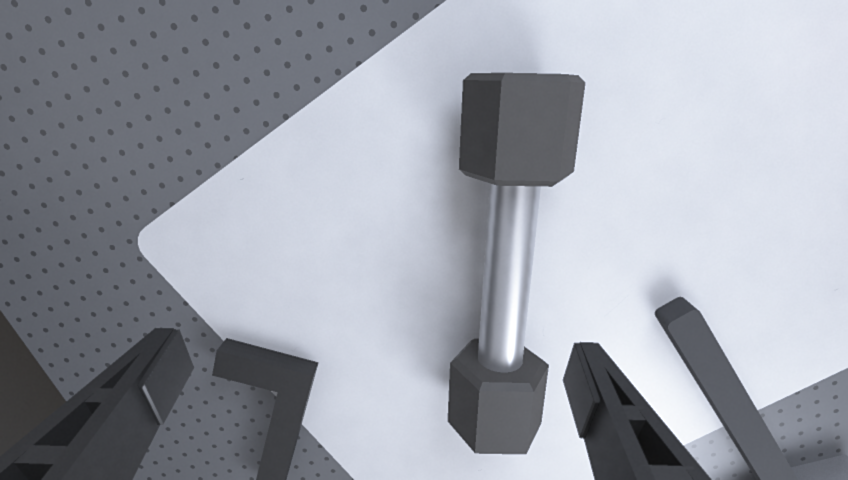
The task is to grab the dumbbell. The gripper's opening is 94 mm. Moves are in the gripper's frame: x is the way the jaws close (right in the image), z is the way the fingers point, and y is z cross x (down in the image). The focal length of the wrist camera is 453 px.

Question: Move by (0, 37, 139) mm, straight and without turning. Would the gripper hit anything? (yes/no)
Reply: yes
